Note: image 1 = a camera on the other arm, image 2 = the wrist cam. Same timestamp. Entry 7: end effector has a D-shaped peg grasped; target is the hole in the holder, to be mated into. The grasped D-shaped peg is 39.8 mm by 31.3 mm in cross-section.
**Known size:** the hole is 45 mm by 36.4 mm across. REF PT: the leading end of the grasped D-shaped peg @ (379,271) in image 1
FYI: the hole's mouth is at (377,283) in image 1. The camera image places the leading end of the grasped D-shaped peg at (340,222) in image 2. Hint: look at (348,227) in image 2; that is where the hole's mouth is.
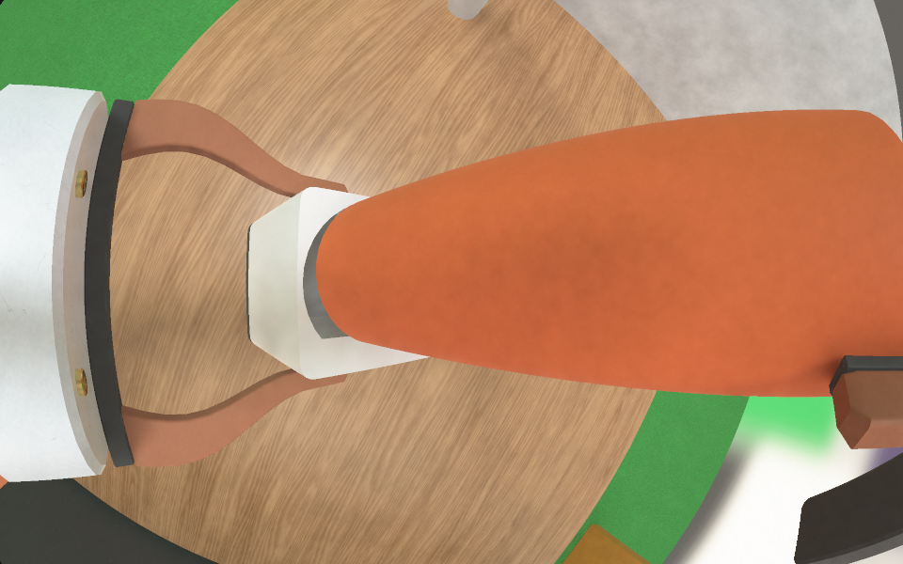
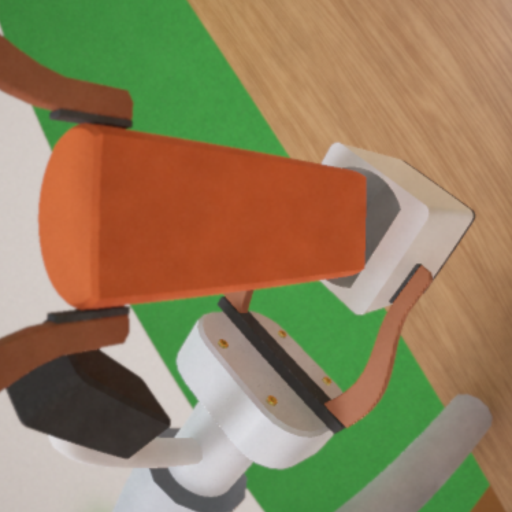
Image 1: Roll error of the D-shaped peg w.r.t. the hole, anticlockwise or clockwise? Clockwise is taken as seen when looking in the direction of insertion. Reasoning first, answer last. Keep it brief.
Across its tip, its midline runs from (355,225) to (402,312)
Matched to the hole, that would run from (380,219) to (380,323)
So it's rolled about 34° anticlockwise
Answer: Anticlockwise
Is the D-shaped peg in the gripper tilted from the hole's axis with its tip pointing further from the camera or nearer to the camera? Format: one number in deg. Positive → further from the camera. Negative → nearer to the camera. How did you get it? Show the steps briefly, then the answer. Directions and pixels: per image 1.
If it were straight, the D-shaped peg would be seen about 36° from end-on
It's seen about 36° from end-on
Its rear end leans 36 - 36 = 0°
Answer: 0
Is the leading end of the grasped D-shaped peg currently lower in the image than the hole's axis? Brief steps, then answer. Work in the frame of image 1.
Tip at (379,271), hole at (377,283)
Gap along the axis ≈ 1.1 mm
Pushed straight in, it lands at (377,271)
Its miss has a component of 11.5 px toward the top of the picture
Scale that way ≈ 3.6 px/mm
Offset = 11.5 / 3.6 = 3.2 mm
Answer: No
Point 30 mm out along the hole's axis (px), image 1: (459,283)
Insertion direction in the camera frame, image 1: [-0.75, 0.00, 0.66]
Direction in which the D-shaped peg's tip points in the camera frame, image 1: [-0.75, 0.01, 0.66]
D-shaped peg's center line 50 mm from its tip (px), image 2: (247,220)
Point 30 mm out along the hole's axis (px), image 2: (299,227)
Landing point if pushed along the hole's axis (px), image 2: (342,222)
